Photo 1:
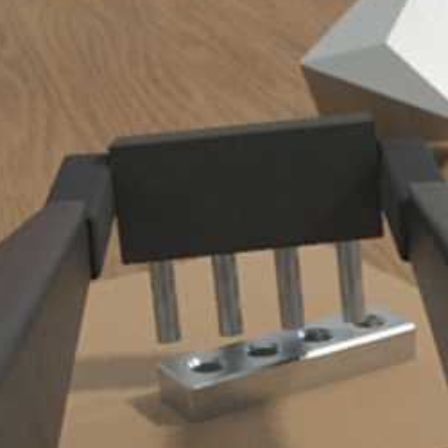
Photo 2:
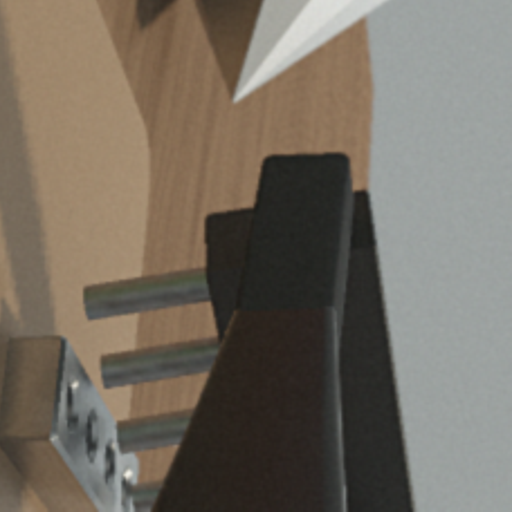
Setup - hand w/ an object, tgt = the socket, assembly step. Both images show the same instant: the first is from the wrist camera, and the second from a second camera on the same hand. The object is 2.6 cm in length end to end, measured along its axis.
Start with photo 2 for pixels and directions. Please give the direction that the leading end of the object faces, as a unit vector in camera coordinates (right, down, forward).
[-0.98, 0.14, -0.11]

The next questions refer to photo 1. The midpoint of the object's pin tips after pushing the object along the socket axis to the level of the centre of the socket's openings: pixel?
[262, 337]

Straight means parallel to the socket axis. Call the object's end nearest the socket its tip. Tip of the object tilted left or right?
Right

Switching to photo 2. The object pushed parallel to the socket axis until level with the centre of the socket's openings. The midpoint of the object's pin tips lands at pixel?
[100, 405]

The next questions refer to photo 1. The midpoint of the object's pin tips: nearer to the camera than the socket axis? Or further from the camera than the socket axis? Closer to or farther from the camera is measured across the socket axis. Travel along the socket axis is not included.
further

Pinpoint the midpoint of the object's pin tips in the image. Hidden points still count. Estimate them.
[262, 330]

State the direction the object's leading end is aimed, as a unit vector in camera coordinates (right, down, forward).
[0.09, 0.98, 0.15]

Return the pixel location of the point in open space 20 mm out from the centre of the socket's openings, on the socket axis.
[283, 192]

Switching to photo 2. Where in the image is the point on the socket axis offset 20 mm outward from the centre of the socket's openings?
[317, 441]

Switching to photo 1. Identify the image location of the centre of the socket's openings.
[289, 342]

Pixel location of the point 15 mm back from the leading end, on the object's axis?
[250, 216]

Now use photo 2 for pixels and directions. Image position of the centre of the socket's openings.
[101, 450]

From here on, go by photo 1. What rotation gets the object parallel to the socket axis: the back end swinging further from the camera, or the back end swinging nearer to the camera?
nearer

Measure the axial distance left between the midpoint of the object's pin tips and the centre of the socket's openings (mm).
1 mm

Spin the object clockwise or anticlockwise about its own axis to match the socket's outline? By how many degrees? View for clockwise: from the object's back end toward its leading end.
anticlockwise, 29°

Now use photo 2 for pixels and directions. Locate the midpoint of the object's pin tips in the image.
[111, 405]

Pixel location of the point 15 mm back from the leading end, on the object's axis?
[273, 378]

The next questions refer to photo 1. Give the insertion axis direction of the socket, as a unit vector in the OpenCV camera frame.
[0.03, 0.96, 0.28]
